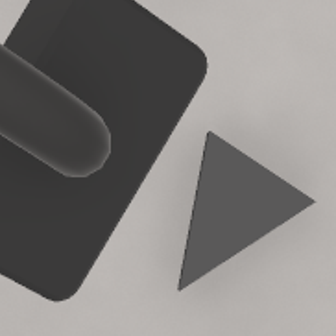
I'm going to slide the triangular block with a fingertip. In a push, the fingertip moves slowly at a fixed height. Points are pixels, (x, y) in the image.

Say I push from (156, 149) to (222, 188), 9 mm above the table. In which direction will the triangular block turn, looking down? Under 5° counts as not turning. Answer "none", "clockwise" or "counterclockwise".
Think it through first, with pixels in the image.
In the image, it goes mostly right.
The center of mass is at (233, 208).
The push's line passes above the center of mass.
Pushing right, above the center of mass, turns it clockwise.
Answer: clockwise
